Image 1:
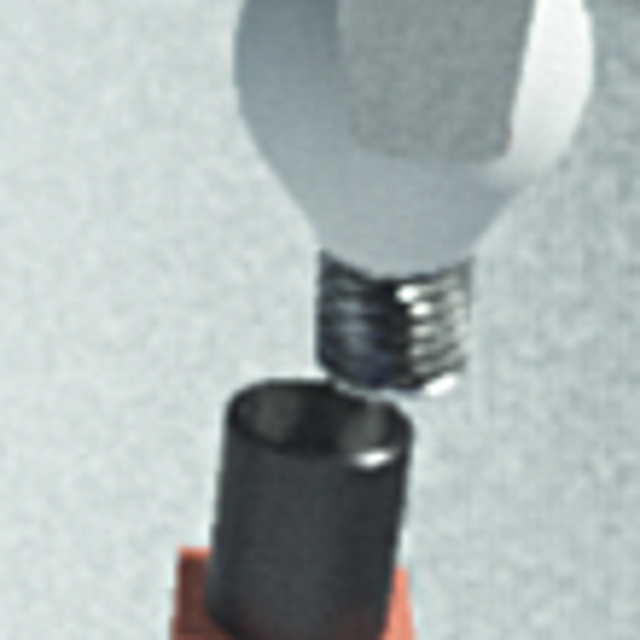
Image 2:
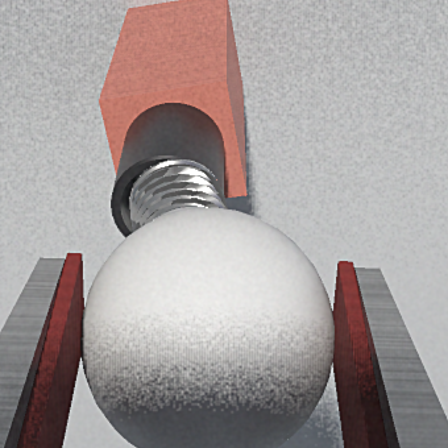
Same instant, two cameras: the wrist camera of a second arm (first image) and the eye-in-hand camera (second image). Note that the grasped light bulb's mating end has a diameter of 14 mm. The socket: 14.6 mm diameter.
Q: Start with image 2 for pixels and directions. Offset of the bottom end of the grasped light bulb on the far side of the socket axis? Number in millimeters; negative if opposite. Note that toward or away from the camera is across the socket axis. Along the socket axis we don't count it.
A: -5.9
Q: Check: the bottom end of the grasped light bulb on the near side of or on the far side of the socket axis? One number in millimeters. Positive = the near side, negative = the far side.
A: 5.9
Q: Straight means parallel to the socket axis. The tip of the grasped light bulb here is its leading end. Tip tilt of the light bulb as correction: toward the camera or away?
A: As correction, the tip should be tilted 1.5° away from the camera.
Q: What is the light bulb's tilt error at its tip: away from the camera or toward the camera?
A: The tip is off by 1.5° toward the camera.
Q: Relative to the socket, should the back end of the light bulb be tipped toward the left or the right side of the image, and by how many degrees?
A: Toward the left side, 10.0 degrees
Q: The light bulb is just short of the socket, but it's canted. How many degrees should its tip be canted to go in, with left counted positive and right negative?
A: -10.0°
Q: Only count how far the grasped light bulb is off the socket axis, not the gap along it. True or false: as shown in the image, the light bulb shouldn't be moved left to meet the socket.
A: False
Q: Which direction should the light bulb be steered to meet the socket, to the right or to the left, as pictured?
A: It should be steered to the left.
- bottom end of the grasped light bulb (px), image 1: (389,361)
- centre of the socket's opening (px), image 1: (319,416)
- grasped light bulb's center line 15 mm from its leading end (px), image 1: (397,223)
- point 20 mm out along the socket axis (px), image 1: (343,221)
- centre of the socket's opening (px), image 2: (167,207)
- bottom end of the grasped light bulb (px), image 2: (175,198)
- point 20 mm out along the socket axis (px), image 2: (158,278)
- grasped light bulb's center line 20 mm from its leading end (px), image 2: (194,277)
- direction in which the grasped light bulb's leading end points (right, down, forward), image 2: [-0.17, -0.42, 0.89]
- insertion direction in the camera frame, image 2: [0.00, -0.38, 0.92]
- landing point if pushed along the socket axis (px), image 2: (177,174)
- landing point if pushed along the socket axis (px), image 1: (379,434)
